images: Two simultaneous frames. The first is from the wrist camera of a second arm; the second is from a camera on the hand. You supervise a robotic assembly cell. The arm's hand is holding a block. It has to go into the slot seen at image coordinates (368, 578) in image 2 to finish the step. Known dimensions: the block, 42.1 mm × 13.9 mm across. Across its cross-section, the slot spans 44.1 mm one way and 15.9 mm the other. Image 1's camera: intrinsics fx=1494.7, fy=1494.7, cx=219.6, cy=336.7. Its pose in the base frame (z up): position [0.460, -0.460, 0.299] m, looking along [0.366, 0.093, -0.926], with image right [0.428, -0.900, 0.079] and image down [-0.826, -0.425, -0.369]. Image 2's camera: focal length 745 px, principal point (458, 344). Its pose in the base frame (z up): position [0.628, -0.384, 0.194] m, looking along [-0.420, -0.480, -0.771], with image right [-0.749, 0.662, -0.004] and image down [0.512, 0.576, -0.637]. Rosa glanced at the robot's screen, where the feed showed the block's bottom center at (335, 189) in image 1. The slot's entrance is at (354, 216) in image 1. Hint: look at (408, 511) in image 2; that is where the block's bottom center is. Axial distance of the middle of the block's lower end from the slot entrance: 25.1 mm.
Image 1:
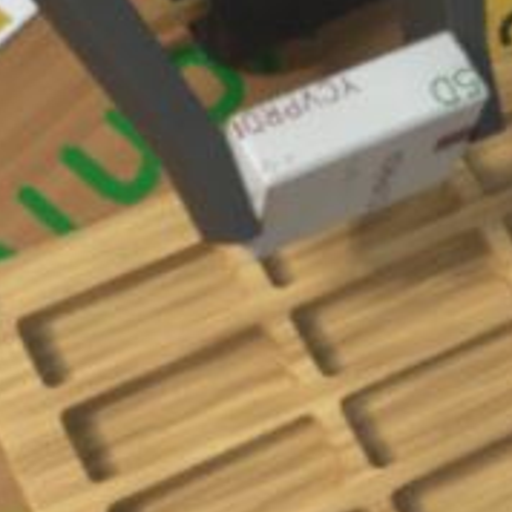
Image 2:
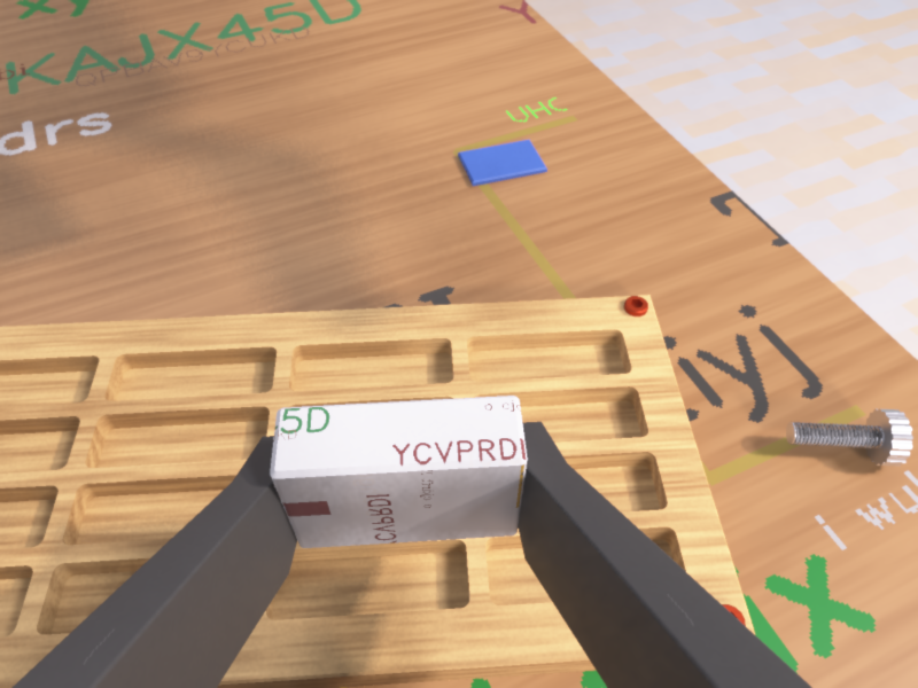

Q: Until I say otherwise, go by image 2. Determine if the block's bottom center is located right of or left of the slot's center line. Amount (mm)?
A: Right, 11 mm
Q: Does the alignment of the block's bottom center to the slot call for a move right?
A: No
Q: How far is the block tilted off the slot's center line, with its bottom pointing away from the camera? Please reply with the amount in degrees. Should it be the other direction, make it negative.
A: 1
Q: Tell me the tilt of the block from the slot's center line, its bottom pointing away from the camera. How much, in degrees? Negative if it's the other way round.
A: 1
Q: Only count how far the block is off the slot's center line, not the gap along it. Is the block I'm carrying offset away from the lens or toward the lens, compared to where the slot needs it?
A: It's offset away from the lens.
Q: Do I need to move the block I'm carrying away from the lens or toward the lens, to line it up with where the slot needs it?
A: I need to move it toward the lens.
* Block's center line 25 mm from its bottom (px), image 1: (357, 117)
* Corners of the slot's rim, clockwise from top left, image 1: (238, 225), (430, 144), (468, 207), (275, 292)
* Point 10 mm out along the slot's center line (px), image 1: (362, 193)
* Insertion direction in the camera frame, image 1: [-0.08, 0.37, 0.93]
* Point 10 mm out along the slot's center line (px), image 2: (364, 559)
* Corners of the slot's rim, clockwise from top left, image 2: (272, 550), (465, 538), (470, 607), (264, 620)
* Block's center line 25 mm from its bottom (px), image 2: (400, 446)
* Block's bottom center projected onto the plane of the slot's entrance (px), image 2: (414, 562)
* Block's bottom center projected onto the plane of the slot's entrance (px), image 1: (316, 247)
